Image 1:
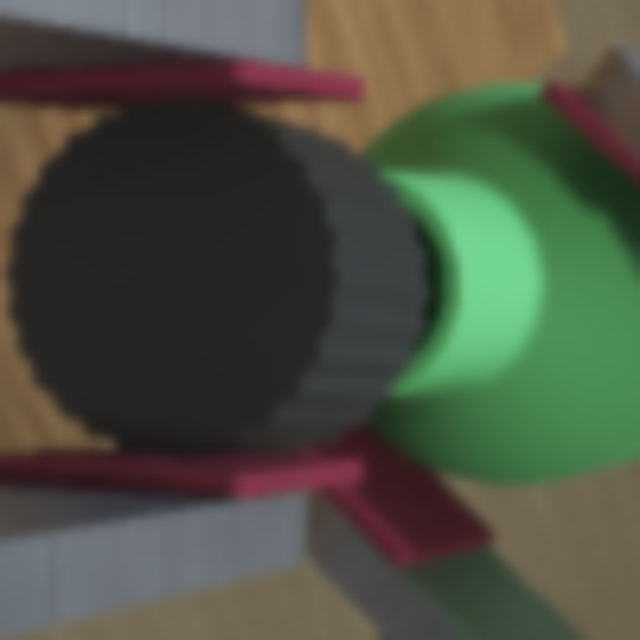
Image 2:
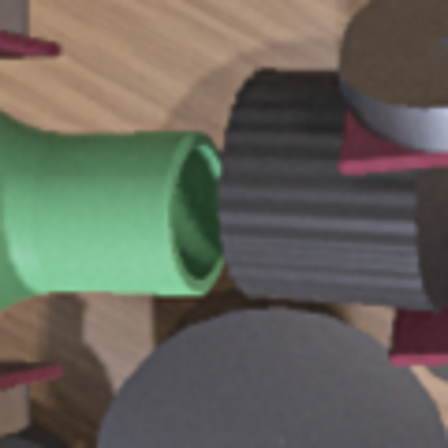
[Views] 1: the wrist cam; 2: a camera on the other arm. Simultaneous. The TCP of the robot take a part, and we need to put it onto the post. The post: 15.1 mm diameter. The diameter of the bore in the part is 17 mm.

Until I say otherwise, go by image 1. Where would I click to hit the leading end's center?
(271, 289)
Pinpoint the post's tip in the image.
(354, 285)
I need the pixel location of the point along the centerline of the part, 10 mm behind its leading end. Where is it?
(211, 281)
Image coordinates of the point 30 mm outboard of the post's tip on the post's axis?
(165, 285)
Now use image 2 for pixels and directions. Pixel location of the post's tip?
(201, 212)
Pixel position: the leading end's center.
(259, 182)
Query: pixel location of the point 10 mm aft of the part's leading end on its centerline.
(367, 187)
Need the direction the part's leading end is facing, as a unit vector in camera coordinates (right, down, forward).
[-0.87, -0.05, 0.48]
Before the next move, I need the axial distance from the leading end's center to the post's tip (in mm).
4.5
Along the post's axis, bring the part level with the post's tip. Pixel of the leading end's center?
(213, 182)
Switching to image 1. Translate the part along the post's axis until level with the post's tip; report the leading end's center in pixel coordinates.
(297, 289)
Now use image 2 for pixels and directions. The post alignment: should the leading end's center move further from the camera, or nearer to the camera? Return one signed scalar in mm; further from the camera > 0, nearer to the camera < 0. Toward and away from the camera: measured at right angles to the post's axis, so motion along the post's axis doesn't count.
-2.8
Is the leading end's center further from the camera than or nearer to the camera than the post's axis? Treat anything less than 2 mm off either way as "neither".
Further
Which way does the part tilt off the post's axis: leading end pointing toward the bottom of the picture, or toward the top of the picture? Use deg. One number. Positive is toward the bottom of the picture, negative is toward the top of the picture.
-2
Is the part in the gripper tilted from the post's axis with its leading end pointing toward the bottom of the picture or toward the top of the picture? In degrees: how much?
2° up
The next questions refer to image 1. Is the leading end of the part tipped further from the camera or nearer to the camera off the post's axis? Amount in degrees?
0°
